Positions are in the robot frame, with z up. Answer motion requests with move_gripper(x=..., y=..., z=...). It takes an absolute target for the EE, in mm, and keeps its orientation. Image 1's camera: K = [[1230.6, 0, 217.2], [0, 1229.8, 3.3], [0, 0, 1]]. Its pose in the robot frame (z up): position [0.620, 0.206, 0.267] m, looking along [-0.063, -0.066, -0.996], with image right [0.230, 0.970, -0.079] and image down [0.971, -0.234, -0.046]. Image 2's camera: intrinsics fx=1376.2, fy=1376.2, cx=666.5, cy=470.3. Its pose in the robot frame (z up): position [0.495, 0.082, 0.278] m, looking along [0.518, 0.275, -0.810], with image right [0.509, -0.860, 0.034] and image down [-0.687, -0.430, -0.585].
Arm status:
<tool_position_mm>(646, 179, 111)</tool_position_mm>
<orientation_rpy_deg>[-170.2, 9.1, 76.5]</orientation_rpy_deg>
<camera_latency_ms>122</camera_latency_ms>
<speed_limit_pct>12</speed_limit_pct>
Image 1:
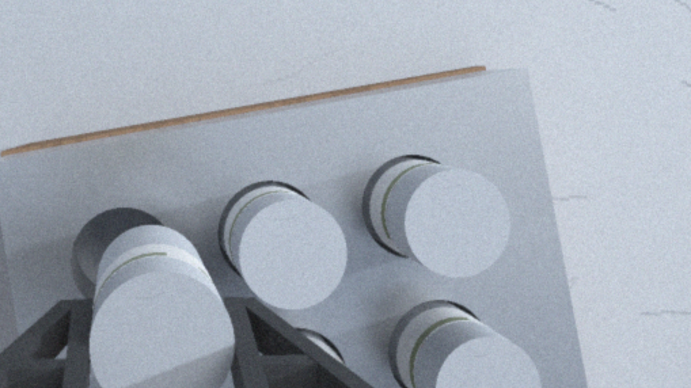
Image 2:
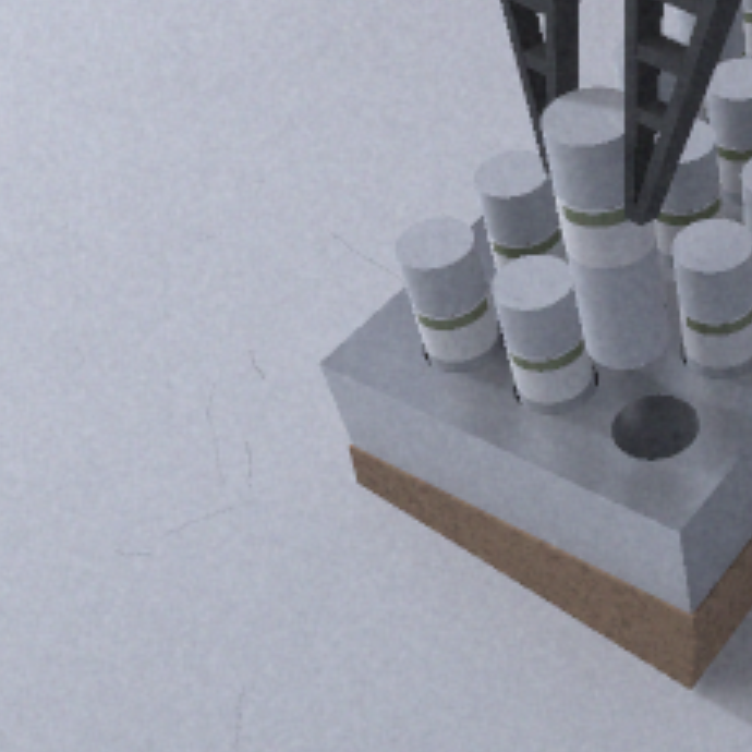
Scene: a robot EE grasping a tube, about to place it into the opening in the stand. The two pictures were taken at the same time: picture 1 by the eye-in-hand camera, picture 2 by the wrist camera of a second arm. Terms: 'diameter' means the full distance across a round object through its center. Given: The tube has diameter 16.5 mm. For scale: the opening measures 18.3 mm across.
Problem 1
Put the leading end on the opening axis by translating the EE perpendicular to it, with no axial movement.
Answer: move_gripper(x=645, y=175, z=112)
